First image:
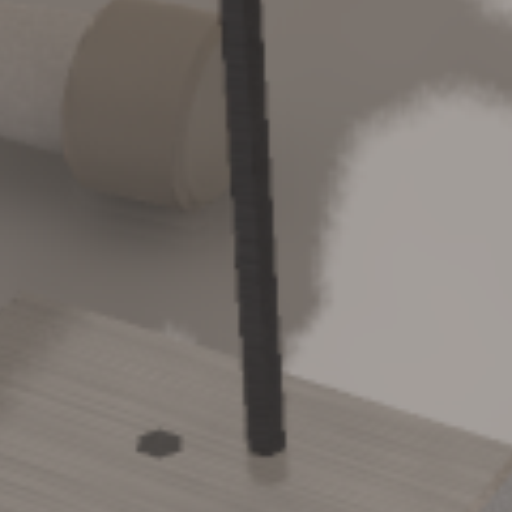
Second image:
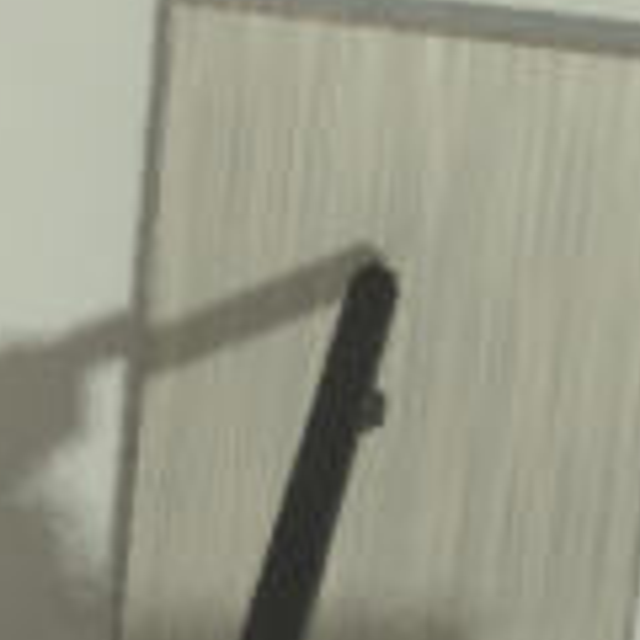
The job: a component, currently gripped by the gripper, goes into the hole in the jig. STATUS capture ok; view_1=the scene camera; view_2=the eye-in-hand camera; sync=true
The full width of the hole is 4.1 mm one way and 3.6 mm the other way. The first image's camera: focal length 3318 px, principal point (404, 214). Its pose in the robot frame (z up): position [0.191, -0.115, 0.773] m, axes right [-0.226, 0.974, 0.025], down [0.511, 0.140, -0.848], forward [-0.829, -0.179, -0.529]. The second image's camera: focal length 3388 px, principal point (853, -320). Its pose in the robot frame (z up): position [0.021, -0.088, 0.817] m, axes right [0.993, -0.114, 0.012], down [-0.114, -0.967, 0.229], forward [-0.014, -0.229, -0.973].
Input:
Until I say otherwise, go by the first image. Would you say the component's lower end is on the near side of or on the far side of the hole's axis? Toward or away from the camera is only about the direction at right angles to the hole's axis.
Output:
near side

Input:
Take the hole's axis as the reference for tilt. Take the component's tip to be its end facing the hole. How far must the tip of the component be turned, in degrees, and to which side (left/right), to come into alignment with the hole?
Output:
3 degrees, left

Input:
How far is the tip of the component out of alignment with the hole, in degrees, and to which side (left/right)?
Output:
3 degrees, right

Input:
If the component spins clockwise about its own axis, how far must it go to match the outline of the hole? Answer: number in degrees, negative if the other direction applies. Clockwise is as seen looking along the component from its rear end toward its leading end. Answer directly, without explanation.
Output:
7

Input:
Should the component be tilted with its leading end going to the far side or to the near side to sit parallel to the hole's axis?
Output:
far side

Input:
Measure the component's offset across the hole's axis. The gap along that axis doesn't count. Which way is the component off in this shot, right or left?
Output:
It's off to the right.

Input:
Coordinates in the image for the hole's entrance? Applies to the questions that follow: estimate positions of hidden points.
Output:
(159, 443)

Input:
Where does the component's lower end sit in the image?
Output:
(266, 447)

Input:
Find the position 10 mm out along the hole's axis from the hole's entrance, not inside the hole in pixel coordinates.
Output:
(157, 342)

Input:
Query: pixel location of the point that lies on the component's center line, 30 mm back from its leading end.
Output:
(246, 117)

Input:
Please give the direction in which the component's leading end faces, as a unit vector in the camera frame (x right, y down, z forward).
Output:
[0.03, 0.86, 0.50]

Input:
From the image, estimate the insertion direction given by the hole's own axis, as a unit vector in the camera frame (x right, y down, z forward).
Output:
[-0.03, 0.85, 0.53]

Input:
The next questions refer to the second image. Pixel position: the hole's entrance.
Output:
(358, 407)

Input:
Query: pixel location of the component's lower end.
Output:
(375, 284)

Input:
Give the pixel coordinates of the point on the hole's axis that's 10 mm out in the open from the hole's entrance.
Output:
(337, 478)

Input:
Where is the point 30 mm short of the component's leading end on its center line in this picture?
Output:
(303, 535)

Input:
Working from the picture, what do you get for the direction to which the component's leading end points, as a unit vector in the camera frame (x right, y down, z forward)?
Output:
[0.00, -0.29, 0.96]

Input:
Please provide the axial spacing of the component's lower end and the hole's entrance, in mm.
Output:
3.7 mm

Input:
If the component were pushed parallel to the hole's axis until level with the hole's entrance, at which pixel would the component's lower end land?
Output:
(383, 261)

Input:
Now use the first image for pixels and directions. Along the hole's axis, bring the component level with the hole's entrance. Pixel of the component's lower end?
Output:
(266, 484)

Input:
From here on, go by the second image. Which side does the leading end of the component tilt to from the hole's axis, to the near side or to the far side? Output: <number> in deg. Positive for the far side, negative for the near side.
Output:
-3

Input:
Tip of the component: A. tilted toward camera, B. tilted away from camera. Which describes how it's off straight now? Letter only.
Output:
A
